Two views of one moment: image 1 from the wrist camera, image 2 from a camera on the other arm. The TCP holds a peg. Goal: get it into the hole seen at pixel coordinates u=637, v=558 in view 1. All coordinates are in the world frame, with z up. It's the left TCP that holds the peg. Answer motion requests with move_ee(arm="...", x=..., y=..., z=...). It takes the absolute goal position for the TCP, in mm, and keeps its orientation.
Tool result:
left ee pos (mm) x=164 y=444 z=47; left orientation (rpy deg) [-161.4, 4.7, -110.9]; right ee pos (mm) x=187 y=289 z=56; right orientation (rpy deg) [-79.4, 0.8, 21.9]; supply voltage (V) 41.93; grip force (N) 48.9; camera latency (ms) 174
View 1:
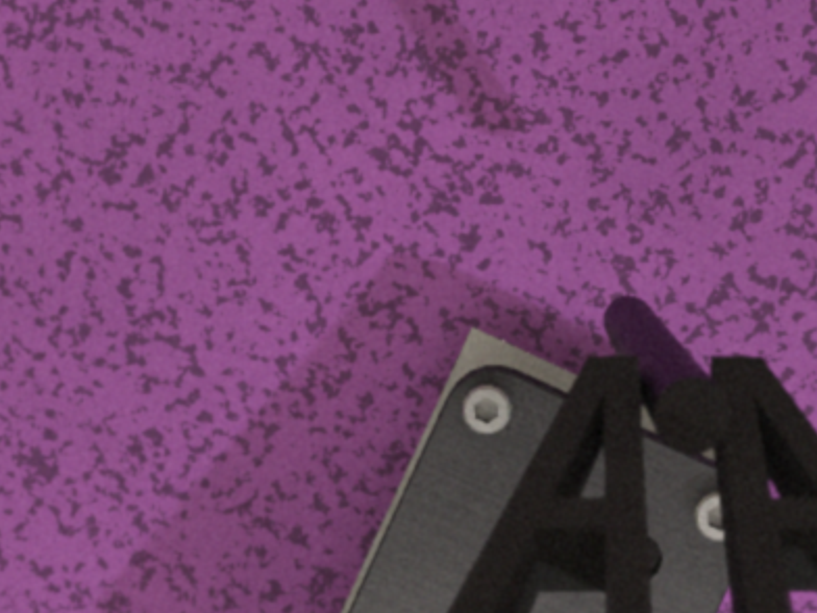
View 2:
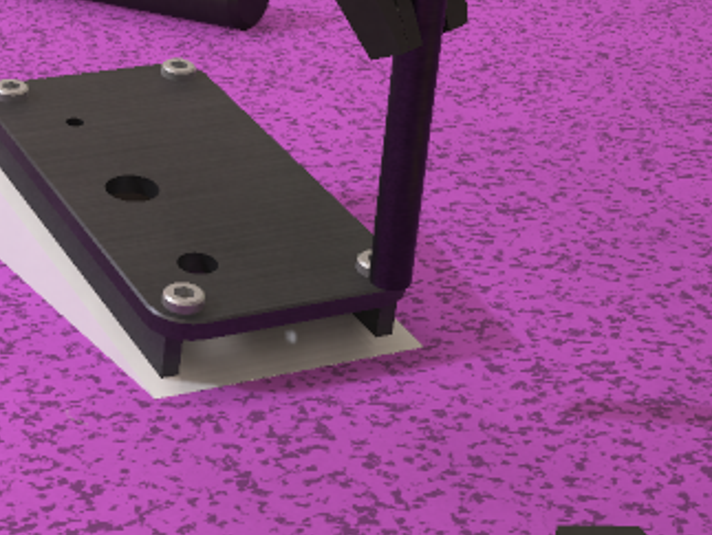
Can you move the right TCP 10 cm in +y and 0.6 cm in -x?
move_ee(arm="right", x=181, y=389, z=56)
